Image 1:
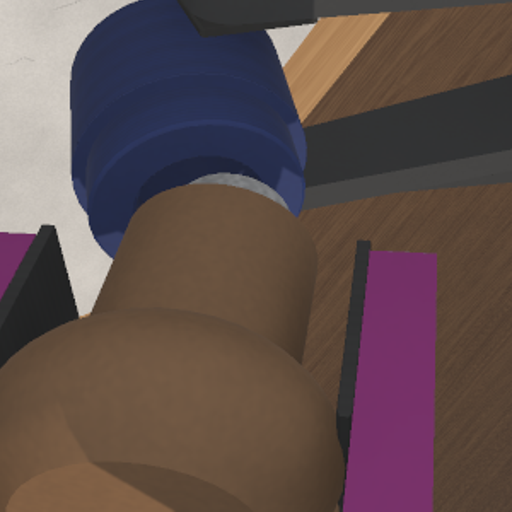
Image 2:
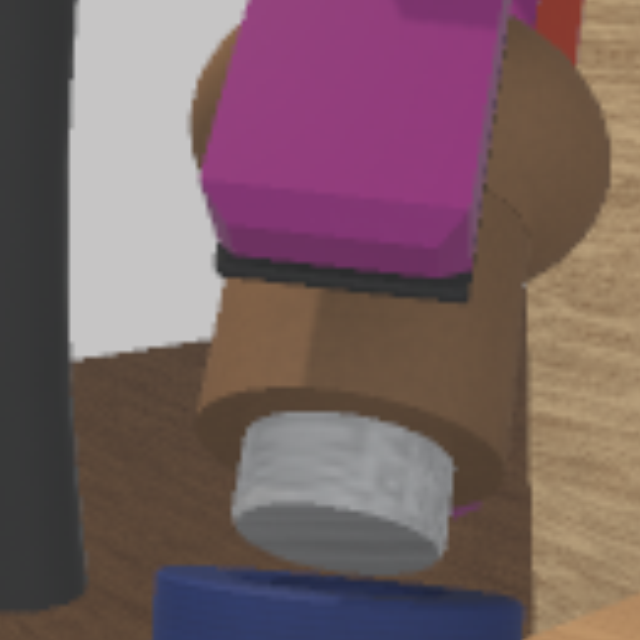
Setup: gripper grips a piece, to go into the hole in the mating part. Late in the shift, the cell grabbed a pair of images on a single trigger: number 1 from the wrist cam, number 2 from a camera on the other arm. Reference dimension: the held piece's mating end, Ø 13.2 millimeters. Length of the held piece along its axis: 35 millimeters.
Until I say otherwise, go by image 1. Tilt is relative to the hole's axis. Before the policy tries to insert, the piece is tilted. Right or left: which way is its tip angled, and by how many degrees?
Right, 20 degrees

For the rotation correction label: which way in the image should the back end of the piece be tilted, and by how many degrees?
Right, 20°

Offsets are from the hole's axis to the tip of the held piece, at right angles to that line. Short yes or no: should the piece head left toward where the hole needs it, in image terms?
Yes

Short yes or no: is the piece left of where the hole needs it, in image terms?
No

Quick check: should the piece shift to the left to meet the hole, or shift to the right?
It should shift to the left.

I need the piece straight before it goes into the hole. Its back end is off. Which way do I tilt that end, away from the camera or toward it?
Away from the camera.

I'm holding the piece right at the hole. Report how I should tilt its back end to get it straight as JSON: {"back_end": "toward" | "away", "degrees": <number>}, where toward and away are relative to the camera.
{"back_end": "away", "degrees": 2}
